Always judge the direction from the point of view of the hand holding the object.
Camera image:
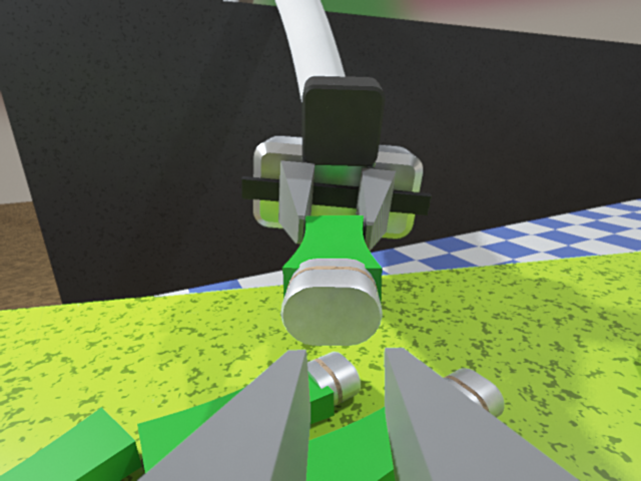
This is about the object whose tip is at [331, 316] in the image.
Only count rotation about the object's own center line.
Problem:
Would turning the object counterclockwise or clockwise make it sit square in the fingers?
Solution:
counterclockwise

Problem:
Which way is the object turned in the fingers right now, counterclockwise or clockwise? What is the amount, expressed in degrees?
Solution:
clockwise, 6°

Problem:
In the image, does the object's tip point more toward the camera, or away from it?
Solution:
toward
